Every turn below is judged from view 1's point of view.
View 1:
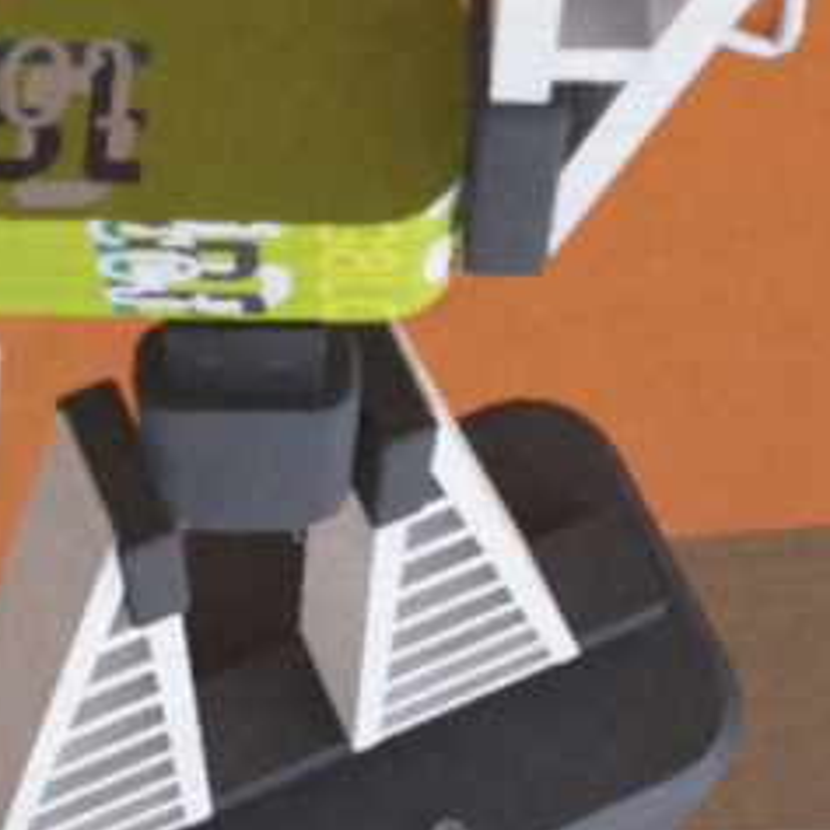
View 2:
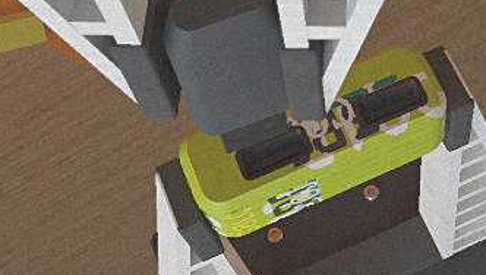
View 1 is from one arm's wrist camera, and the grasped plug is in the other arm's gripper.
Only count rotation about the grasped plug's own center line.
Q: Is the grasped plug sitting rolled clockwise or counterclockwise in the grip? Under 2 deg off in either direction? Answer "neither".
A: Clockwise

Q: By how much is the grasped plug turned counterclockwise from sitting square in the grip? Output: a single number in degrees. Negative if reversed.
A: -23.7
